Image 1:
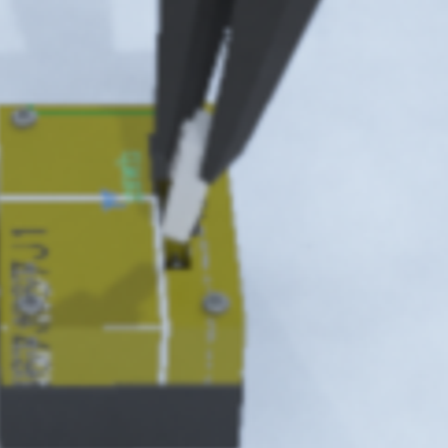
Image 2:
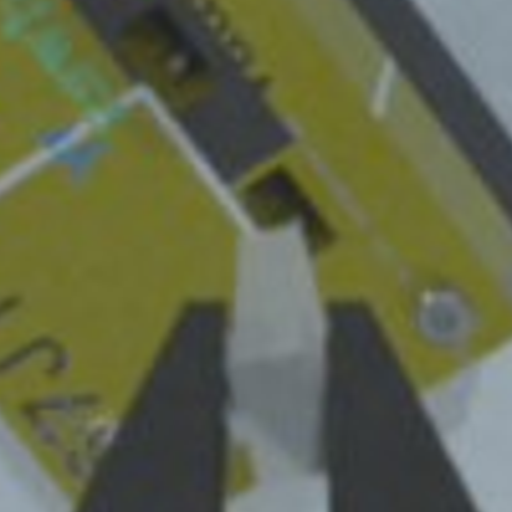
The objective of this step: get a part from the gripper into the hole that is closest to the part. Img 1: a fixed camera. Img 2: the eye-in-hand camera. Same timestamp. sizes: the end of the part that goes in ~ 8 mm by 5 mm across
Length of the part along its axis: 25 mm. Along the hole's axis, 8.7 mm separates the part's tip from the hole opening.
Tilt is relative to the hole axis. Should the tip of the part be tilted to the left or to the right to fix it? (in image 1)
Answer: The tip should be tilted to the right.
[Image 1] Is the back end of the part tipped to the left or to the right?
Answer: right
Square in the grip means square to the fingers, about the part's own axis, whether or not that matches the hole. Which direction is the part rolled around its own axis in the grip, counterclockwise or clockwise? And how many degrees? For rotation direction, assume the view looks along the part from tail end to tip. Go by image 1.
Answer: 14° counterclockwise
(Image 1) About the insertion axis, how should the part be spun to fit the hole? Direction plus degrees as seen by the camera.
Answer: CCW 23°
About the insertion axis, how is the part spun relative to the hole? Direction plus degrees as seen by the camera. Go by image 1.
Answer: CW 23°
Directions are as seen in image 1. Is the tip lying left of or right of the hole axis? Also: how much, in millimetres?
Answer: 0 mm
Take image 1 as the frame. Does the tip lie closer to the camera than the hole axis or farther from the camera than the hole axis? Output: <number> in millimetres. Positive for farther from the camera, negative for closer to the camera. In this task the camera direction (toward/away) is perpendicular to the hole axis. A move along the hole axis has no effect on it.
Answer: -1
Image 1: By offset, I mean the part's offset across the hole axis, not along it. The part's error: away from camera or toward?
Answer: Toward the camera.
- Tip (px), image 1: (179, 225)
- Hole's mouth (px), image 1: (176, 254)
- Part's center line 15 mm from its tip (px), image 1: (193, 170)
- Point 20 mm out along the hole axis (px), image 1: (181, 176)
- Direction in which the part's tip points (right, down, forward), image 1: [-0.17, 0.73, 0.66]
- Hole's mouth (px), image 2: (285, 217)
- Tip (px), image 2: (280, 273)
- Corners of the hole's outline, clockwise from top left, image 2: (230, 195), (282, 162), (341, 240), (289, 272)
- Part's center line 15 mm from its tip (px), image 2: (280, 353)
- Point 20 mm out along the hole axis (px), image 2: (249, 322)
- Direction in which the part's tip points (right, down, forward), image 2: [0.00, -0.27, 0.96]
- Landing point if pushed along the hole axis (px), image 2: (294, 230)
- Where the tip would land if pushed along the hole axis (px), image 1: (177, 259)
